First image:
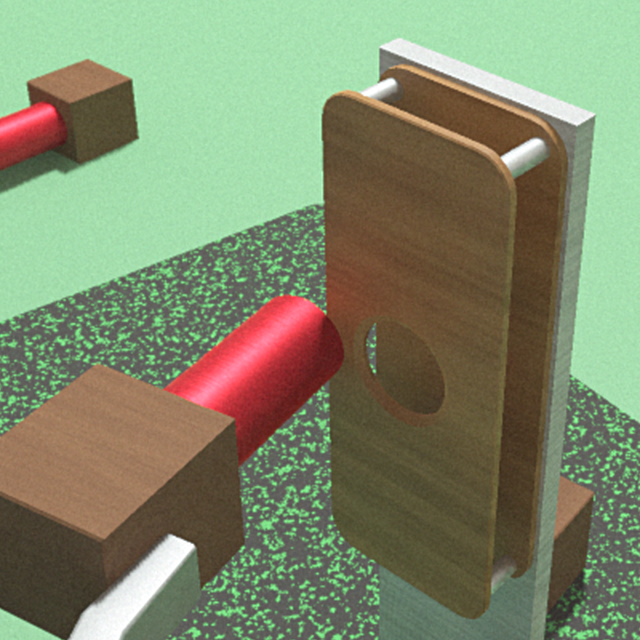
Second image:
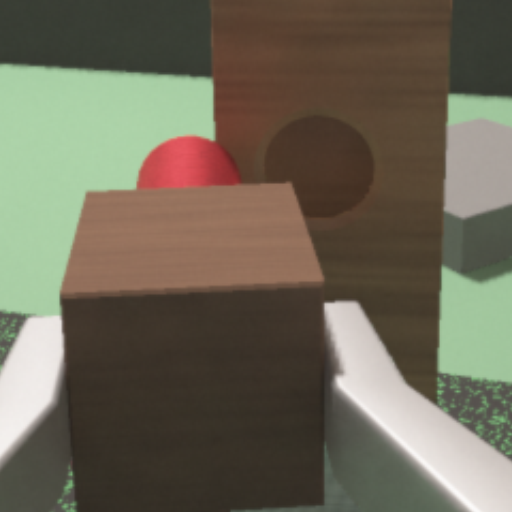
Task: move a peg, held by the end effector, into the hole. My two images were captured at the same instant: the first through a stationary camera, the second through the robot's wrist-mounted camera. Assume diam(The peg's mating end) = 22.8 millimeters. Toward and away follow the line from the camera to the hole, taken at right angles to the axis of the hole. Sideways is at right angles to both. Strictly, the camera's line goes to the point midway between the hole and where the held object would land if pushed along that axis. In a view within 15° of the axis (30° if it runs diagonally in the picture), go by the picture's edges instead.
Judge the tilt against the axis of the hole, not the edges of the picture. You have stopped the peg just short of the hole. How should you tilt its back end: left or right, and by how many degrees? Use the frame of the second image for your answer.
Left, 10°
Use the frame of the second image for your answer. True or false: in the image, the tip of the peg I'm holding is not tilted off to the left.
False
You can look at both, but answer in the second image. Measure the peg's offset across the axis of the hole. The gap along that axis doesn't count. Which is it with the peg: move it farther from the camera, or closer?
Move it closer to the camera, 10.8 mm.
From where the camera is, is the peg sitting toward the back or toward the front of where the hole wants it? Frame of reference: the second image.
back
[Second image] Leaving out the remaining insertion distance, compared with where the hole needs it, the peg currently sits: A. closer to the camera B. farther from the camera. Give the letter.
B
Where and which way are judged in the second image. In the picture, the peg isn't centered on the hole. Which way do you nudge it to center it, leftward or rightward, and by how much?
Rightward, 26.0 mm
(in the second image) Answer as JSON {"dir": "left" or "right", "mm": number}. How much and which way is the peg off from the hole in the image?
{"dir": "left", "mm": 26.0}
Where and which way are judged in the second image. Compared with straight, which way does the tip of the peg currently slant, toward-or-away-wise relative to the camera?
Away from the camera
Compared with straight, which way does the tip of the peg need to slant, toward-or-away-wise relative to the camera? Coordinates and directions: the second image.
Toward the camera
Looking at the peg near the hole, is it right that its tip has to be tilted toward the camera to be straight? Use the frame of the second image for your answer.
Yes
